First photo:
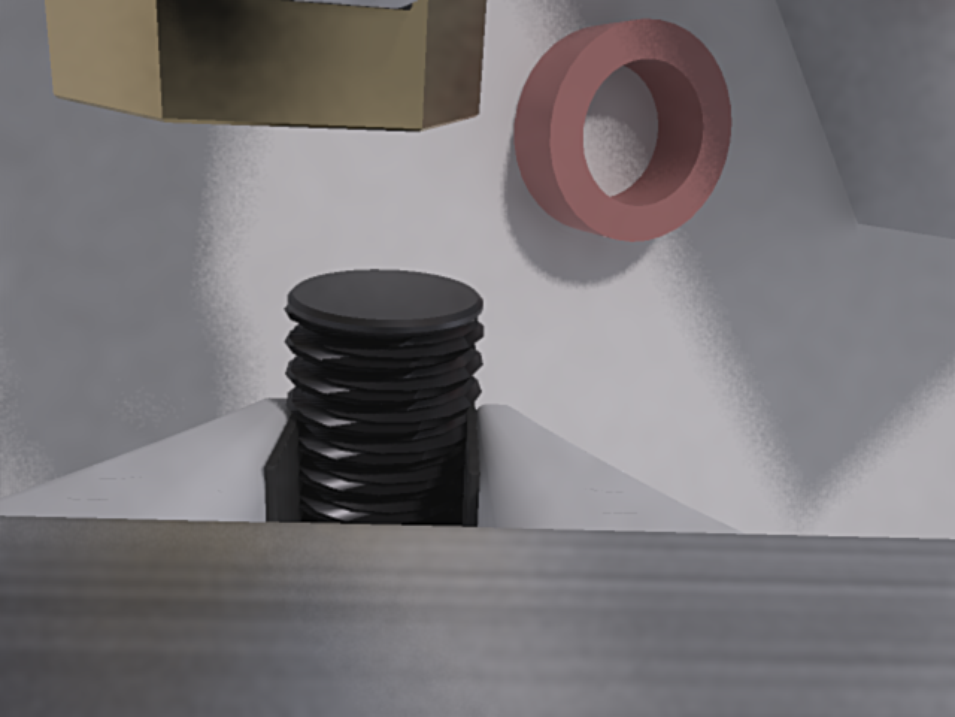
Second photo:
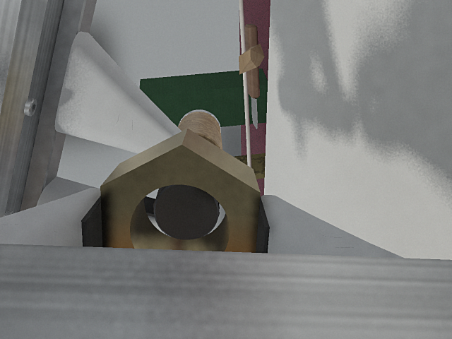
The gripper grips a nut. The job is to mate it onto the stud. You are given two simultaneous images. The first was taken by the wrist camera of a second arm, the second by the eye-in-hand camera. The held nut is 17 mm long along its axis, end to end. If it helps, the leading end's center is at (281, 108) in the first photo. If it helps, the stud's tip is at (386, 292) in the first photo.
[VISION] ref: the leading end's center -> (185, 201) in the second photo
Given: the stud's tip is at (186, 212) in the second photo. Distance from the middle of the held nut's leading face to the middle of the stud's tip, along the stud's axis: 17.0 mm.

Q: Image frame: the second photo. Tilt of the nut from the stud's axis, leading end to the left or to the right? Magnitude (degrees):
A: right, 1°

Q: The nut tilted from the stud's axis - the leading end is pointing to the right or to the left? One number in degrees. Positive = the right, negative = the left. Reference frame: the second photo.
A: 1

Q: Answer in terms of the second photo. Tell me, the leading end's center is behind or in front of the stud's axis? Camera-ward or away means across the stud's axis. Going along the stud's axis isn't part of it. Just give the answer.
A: in front

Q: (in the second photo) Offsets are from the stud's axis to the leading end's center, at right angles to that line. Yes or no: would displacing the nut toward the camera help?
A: No

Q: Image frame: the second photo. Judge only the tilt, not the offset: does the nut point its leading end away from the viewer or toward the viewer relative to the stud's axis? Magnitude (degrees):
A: toward, 1°

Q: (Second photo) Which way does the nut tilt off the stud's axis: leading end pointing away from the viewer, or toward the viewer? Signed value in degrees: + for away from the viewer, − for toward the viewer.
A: -1
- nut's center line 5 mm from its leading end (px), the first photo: (280, 49)
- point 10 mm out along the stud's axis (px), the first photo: (388, 189)
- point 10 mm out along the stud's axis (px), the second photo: (184, 226)
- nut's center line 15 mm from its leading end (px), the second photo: (180, 227)
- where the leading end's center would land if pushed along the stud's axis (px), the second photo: (189, 180)
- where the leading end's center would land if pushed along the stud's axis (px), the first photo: (284, 292)
